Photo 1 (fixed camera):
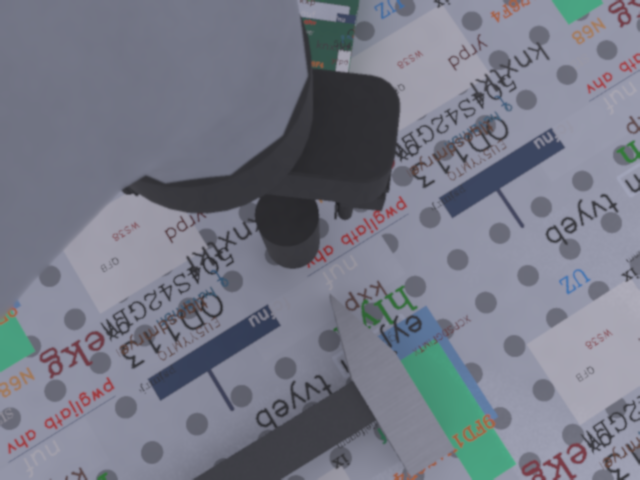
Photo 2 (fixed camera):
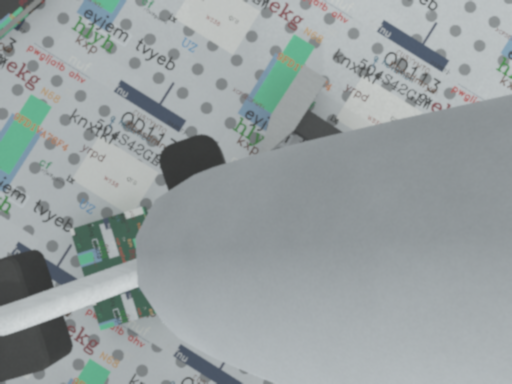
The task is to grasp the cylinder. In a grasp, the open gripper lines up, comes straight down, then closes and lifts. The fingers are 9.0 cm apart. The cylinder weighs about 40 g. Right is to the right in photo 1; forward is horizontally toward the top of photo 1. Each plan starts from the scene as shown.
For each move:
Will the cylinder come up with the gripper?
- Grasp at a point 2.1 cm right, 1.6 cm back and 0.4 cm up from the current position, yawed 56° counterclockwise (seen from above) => Yes.
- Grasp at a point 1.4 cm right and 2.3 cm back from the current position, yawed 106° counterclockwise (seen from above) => Yes.
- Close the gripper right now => No.
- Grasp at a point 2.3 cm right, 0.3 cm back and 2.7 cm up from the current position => No.
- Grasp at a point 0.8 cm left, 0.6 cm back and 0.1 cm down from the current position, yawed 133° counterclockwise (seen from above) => No.
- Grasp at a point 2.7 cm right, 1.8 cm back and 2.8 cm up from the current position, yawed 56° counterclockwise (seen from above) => No.
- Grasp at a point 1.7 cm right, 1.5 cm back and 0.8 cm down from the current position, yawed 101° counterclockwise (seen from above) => Yes.
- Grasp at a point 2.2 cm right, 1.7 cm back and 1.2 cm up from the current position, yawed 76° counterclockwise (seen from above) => Yes.
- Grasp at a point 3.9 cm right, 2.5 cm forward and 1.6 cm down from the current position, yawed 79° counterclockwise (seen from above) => No.
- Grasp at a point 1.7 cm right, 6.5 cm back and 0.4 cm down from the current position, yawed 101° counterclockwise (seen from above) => No.
